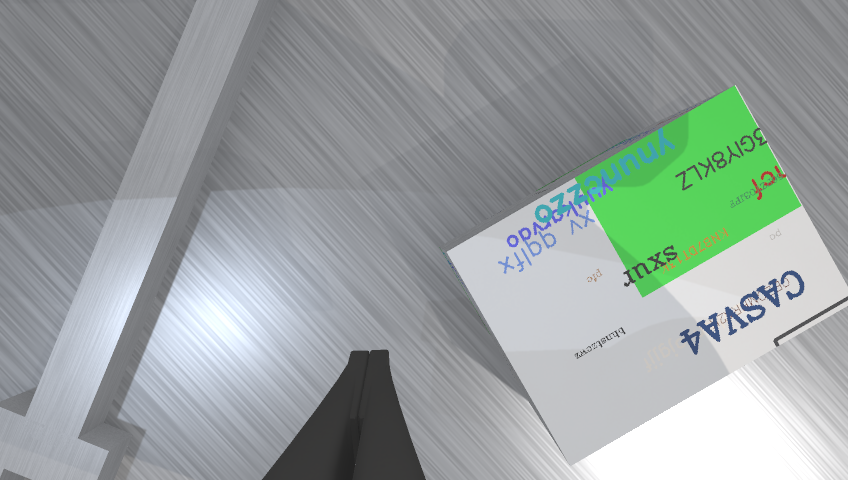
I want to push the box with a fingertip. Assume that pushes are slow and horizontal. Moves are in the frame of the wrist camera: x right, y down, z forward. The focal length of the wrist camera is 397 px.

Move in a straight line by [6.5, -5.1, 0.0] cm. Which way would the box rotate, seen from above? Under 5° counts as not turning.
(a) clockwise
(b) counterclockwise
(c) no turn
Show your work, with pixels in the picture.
The push goes from [371, 370] to [571, 212].
In the picture, it goes mostly right.
The center of mass is at [614, 269]. Projected to the push's height, it's at [636, 273].
The push's line passes above the center of mass.
Pushing right, above the center of mass, turns it clockwise.
Answer: a
